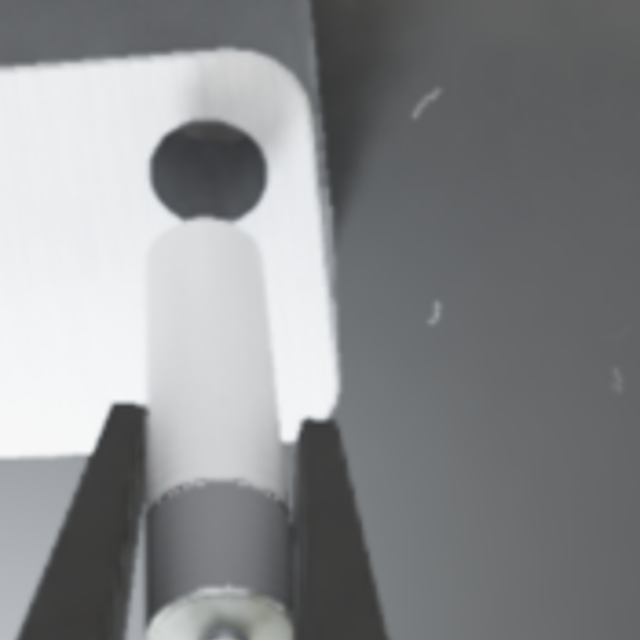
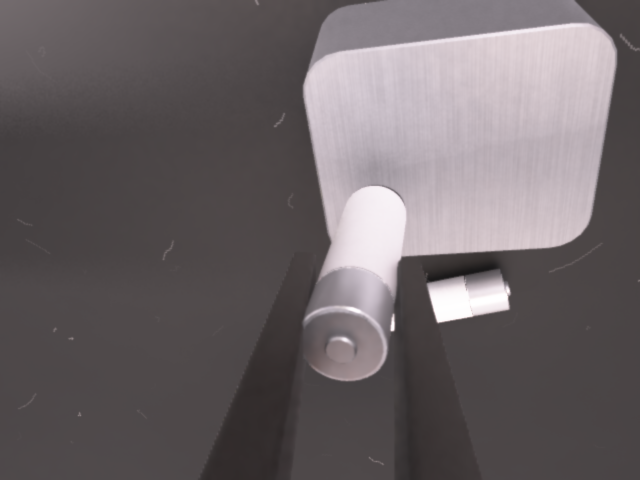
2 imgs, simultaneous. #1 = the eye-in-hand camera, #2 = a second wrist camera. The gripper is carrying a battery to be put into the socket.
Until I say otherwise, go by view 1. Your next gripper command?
Tilt the battery's tail end 6° left and 10° closer to the camera, pivoting on its tip. Shift the battery 0.6 mm left and 6.1 mm closer to the camera. Then push it straight in.
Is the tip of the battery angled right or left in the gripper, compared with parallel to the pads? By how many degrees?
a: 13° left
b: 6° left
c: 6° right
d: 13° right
b
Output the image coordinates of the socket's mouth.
(208, 173)
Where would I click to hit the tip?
(203, 263)
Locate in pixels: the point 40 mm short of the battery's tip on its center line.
(218, 549)
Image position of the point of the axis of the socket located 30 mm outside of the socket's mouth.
(192, 312)
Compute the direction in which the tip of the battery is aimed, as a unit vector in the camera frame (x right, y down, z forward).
[-0.01, -0.53, 0.85]
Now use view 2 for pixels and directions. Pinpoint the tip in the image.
(375, 213)
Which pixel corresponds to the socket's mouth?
(375, 210)
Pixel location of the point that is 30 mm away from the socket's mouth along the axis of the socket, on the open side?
(373, 289)
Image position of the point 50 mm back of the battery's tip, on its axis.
(341, 346)
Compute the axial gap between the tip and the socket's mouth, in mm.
10.6 mm
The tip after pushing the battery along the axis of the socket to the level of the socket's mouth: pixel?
(375, 189)
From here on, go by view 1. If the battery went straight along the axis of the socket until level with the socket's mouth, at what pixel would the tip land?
(208, 217)
